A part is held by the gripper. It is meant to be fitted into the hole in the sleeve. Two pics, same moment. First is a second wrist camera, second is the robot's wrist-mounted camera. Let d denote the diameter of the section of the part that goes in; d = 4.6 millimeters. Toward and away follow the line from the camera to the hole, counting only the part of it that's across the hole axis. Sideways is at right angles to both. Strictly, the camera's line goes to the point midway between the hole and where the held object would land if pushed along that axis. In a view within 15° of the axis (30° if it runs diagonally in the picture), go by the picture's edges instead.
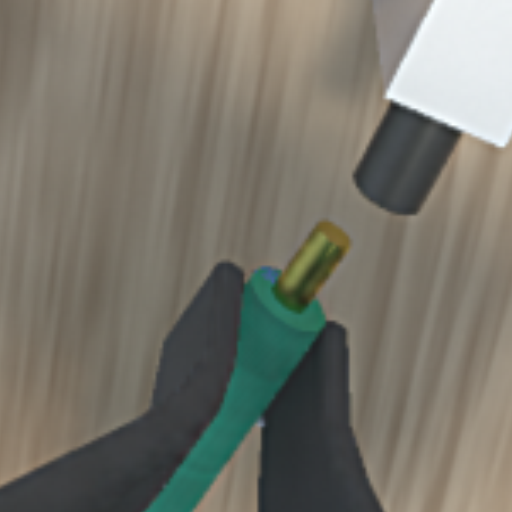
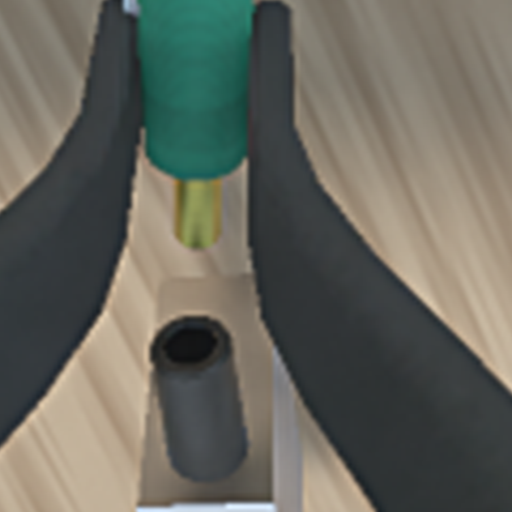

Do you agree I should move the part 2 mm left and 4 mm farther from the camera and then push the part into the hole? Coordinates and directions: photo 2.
No. That move goes the wrong way. Tilt the part's back end 7° left, pivoting on its tip. Move the part 2 mm left and 4 mm closer to the camera. Then guide it straight in.
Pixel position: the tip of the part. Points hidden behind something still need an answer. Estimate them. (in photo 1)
(335, 234)
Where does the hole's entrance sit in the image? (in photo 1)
(385, 194)
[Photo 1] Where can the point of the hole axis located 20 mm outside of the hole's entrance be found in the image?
(307, 339)
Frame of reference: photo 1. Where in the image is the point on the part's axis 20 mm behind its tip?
(243, 360)
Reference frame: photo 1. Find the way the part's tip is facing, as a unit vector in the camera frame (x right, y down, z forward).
[0.51, -0.81, -0.30]
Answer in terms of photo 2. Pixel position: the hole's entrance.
(190, 343)
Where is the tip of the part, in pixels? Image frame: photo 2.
(197, 233)
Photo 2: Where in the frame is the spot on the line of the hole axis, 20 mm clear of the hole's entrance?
(159, 168)
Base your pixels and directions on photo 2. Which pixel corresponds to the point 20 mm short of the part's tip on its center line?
(195, 54)
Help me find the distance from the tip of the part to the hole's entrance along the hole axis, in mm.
9 mm
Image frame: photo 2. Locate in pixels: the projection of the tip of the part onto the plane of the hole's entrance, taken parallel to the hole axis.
(209, 308)
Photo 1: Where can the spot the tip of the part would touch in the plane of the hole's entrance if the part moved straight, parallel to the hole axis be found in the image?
(369, 168)
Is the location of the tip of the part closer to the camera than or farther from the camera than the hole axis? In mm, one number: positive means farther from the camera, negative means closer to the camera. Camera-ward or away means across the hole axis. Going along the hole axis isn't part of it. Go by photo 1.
4
